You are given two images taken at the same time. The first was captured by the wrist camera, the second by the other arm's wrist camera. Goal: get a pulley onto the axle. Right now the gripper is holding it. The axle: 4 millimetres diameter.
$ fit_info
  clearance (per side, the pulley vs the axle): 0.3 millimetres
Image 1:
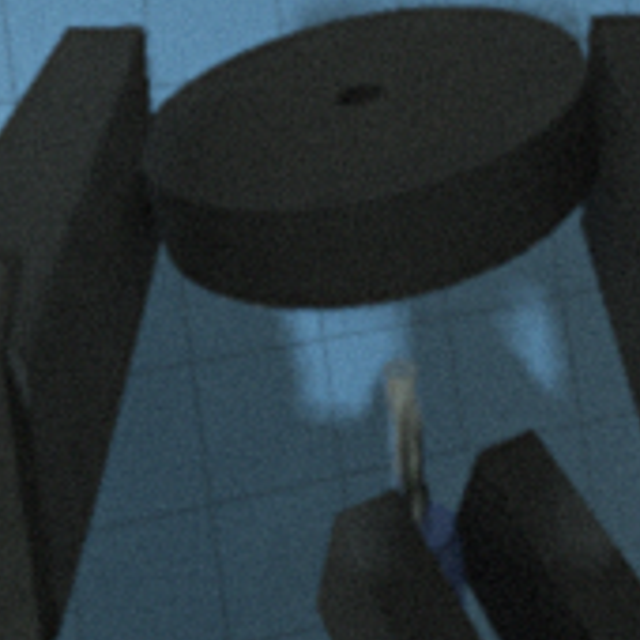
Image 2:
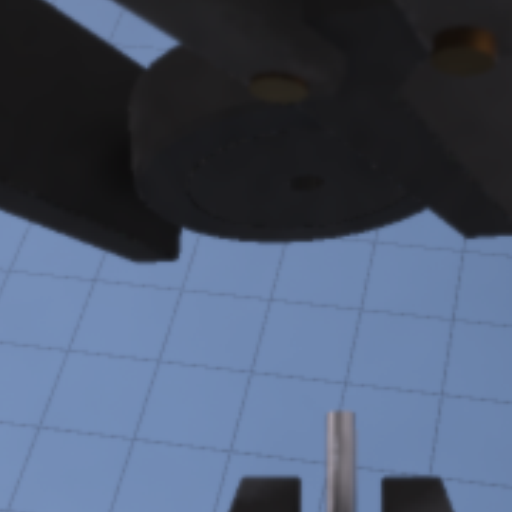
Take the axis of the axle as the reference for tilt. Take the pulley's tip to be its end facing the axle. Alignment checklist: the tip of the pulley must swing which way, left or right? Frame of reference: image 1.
left
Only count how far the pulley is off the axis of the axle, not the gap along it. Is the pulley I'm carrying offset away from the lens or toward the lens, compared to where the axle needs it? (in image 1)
It's offset toward the lens.
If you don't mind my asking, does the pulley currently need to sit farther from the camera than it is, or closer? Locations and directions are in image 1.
farther
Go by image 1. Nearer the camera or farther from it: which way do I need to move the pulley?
Farther from it.
